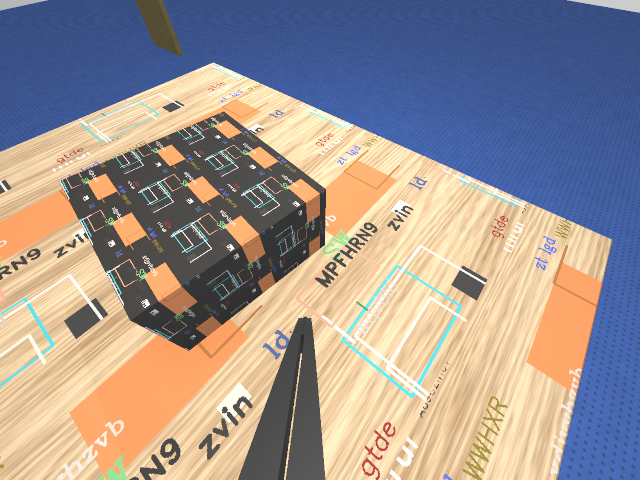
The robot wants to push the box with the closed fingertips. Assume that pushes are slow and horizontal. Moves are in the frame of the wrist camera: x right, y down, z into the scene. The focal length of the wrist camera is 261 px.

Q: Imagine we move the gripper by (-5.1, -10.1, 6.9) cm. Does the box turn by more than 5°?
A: Yes.

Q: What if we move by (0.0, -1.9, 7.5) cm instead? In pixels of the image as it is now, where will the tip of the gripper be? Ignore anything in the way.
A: (309, 276)

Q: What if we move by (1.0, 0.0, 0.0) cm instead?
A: (321, 325)
